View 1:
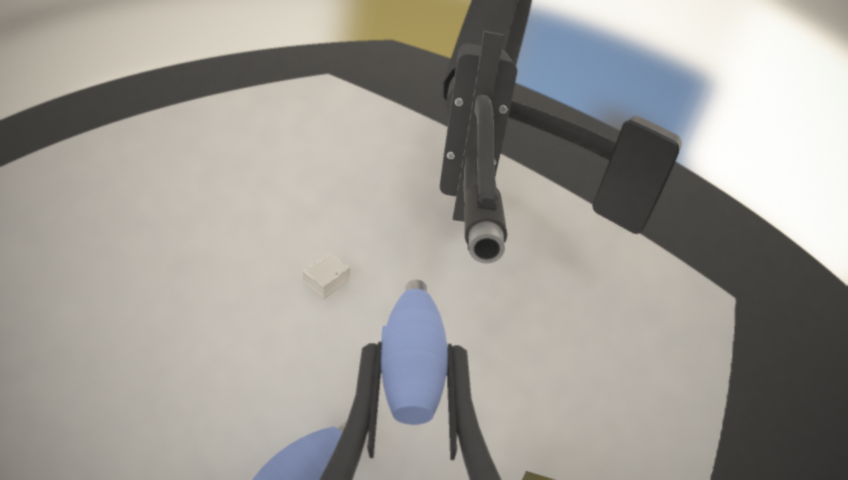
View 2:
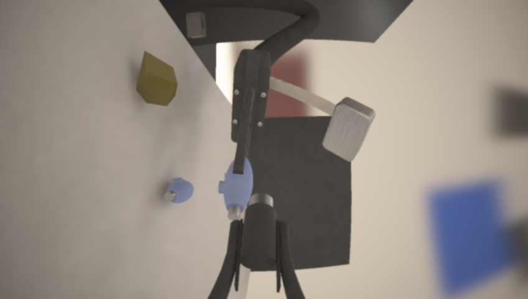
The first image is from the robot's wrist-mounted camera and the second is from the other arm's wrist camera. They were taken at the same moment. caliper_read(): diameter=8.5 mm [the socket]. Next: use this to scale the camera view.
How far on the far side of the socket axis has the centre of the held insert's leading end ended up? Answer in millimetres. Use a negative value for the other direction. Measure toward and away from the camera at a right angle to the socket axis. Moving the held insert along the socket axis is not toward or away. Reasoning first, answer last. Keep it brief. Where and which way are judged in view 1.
View 1: tip at (416, 287), socket at (486, 249)
View 2: tip at (233, 217), socket at (261, 201)
Let g be the gap along the axis, d the offset away from view 1's camera, and s the offset to the right in view 1
s ≈ -23.2 mm
In view 1 it looks 11.5 mm out along the axis: 0.59 g + 0.8 d + 0.12 s = 11.5
In view 2 it looks -15.6 mm across the axis (right is positive): -1.0 d + 0.09 s = -15.6
Solving: g = 5.9 mm, d = 13.5 mm
So: 13.5

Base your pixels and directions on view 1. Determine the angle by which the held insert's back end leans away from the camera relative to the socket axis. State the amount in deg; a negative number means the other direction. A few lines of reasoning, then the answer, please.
If it were straight, the held insert would be seen about 42° from end-on
It's seen about 43° from end-on
Its back end leans 43 - 42 = 1° away from the camera, so its tip points towards the camera
So: 1

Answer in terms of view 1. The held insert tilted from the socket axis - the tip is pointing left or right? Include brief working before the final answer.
Tip at (416, 287)
30 mm back along its center line: (414, 356)
If it were straight, that would be at (405, 355)
The difference has a component of 9.4 px right
At about 3.45 px/mm, that's 9.4 / 3.45 = 2.7 mm
Its back end leans asin(2.7 / 30) = 5° that way, so its tip points left
So: left
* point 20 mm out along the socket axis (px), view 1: (489, 288)
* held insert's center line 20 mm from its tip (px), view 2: (237, 192)
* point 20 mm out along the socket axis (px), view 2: (262, 176)
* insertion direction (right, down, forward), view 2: [-0.04, 0.57, -0.82]
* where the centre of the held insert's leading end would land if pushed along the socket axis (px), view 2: (232, 225)
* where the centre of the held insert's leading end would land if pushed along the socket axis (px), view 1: (418, 276)

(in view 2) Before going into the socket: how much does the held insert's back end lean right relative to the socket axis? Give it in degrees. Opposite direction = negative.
-1
